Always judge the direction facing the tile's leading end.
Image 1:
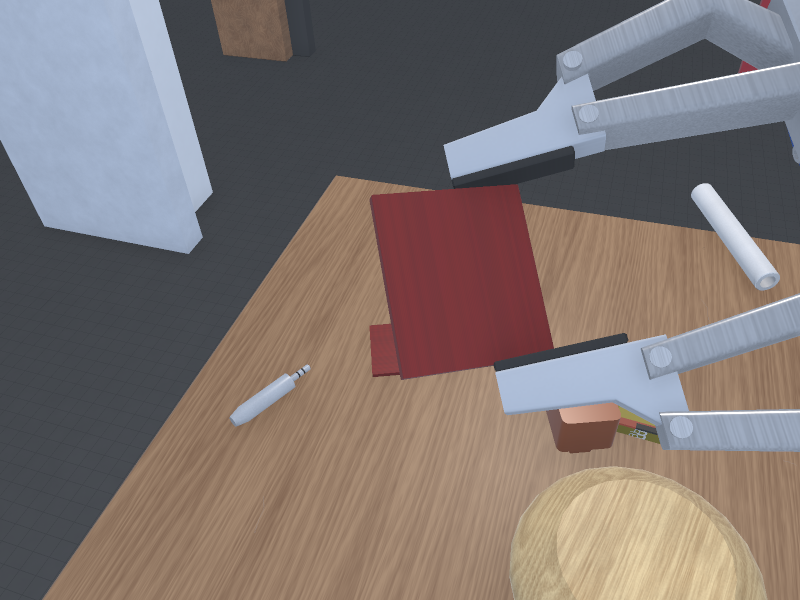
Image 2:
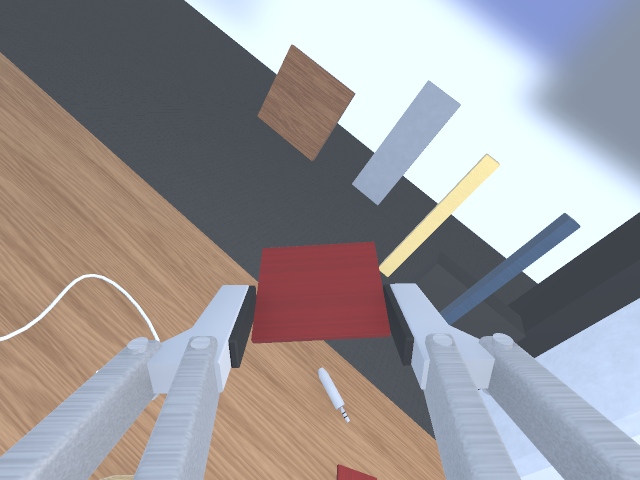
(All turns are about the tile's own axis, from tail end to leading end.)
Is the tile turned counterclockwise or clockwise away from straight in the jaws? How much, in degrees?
Clockwise, 4°
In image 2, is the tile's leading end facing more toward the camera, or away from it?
Away
